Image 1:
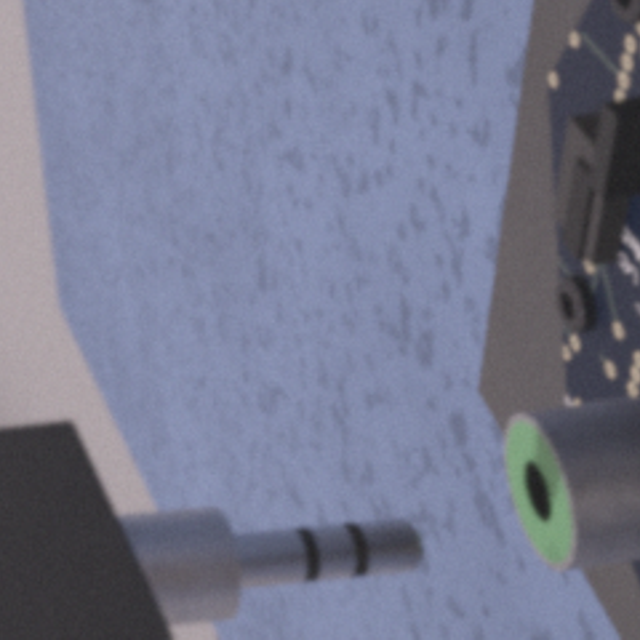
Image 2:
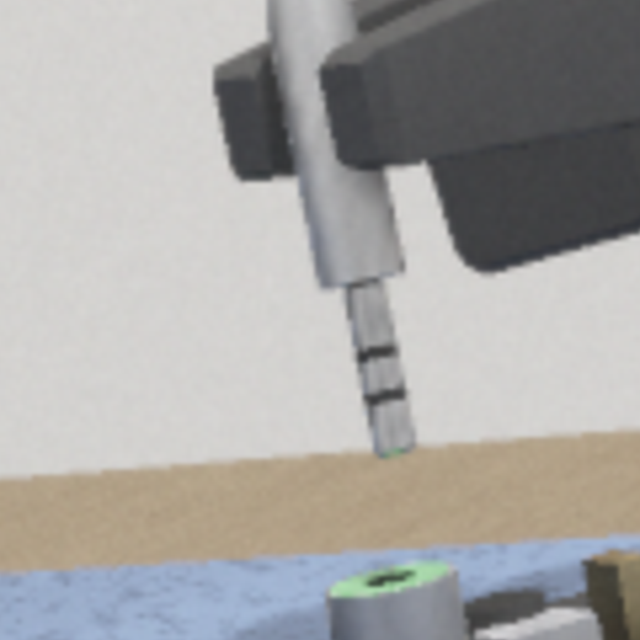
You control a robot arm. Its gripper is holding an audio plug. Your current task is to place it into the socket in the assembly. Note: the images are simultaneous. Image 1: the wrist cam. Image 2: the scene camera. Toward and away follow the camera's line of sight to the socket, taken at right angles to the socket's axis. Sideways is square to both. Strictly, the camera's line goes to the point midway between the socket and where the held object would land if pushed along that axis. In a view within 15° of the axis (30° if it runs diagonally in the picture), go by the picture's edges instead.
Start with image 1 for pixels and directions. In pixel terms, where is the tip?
[414, 544]

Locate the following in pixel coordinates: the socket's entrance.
[538, 491]

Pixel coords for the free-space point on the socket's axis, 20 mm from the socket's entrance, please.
[259, 534]

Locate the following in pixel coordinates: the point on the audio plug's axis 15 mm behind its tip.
[207, 563]

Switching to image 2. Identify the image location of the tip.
[397, 455]

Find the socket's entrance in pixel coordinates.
[390, 579]

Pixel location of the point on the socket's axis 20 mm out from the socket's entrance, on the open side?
[348, 329]

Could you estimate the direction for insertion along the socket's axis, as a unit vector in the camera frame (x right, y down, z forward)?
[0.17, 0.98, -0.04]

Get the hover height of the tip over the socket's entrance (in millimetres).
9.5 mm

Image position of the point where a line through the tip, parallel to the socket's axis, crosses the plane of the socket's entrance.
[417, 574]

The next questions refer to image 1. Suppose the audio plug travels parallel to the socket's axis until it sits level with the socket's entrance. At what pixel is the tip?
[547, 523]

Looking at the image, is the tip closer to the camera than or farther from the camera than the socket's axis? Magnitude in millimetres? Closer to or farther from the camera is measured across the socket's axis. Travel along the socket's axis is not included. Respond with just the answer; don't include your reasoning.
Closer, 0.1 mm

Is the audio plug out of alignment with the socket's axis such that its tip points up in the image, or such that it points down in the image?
Down

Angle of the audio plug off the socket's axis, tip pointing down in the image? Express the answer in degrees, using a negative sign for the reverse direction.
3

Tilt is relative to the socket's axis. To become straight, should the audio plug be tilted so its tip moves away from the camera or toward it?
It should be tilted so its tip moves toward the camera.

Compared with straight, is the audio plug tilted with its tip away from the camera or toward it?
It's tilted with its tip away from the camera.
